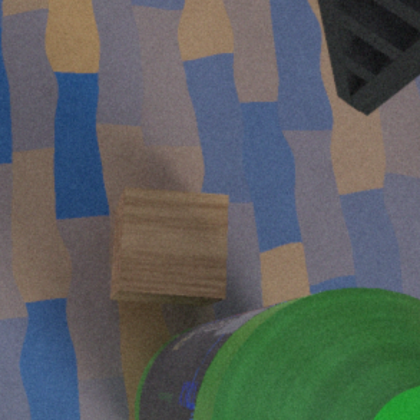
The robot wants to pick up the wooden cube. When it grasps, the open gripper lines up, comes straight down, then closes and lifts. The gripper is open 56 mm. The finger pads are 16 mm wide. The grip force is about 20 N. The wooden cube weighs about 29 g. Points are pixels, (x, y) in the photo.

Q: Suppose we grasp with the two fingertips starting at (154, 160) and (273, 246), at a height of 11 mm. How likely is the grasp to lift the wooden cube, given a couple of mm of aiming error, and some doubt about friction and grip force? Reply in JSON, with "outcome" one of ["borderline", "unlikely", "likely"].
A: {"outcome": "unlikely"}
